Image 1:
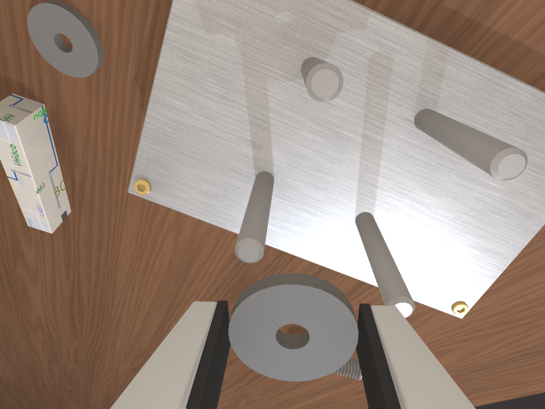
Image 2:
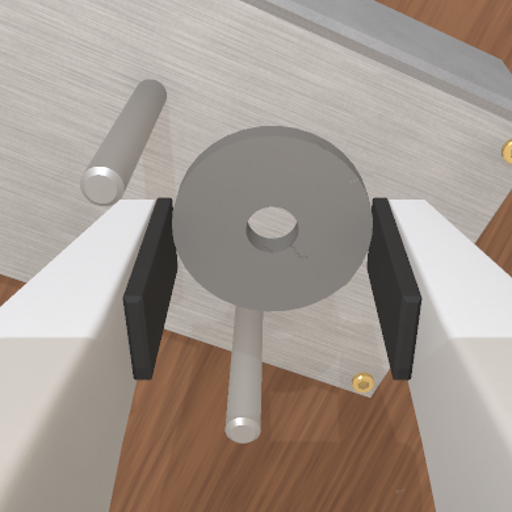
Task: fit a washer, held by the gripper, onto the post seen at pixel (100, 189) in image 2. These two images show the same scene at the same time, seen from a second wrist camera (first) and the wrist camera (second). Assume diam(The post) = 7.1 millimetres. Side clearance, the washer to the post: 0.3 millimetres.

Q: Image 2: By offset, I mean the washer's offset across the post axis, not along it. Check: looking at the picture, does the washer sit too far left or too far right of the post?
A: Too far right
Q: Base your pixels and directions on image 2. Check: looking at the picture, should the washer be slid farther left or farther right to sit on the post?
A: Farther left
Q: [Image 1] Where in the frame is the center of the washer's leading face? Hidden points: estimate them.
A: [292, 322]
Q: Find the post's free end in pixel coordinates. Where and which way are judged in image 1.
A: [401, 310]
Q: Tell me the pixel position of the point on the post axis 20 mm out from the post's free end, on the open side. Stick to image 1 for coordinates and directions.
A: [431, 382]
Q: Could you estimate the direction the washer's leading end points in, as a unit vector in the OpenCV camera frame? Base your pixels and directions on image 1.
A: [0.06, -0.42, 0.91]
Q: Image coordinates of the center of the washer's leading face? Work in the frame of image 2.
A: [272, 216]
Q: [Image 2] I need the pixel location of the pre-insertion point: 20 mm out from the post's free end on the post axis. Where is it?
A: [65, 255]
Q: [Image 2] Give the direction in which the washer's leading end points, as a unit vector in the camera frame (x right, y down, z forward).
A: [0.00, -0.48, 0.88]
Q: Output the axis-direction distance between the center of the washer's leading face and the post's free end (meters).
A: 0.007
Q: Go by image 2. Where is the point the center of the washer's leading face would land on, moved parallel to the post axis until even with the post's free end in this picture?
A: [272, 197]
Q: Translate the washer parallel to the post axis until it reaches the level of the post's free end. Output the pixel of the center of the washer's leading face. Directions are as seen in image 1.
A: [292, 303]
